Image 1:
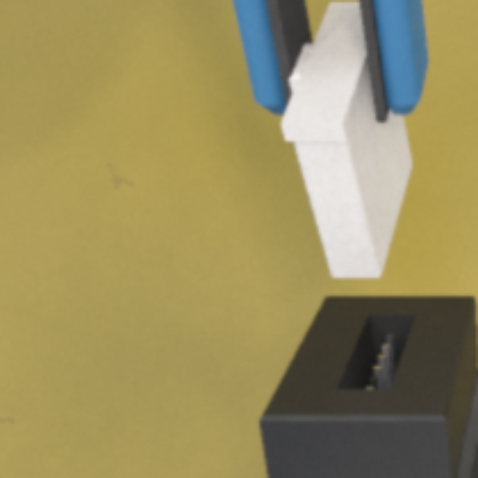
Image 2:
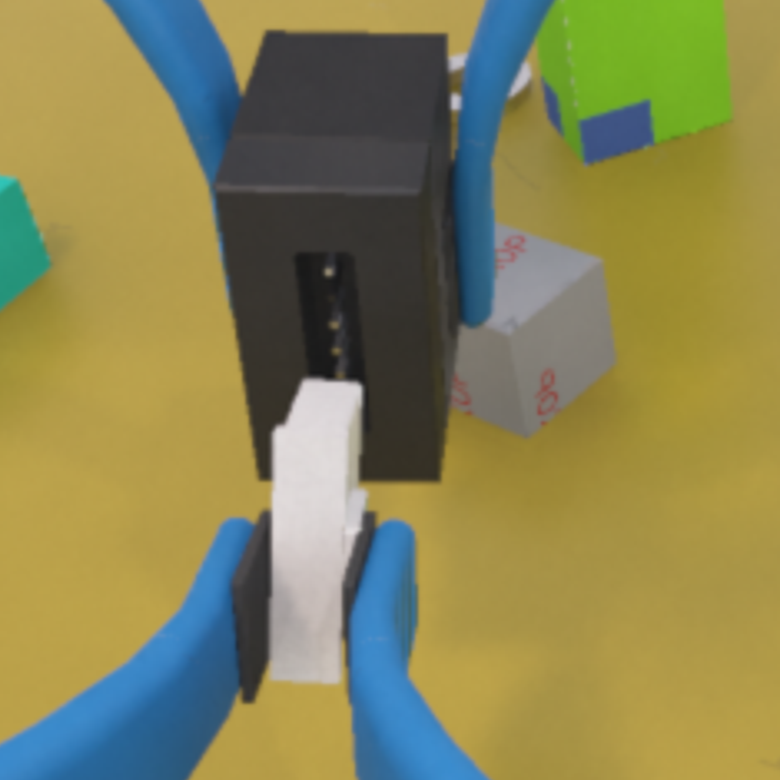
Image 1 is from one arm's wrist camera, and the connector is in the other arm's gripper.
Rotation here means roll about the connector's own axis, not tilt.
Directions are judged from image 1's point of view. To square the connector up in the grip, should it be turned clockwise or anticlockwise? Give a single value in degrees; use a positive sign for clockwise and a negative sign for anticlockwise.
-4

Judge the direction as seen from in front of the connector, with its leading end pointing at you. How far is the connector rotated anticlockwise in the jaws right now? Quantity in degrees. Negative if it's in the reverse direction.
4

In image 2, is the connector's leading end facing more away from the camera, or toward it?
away
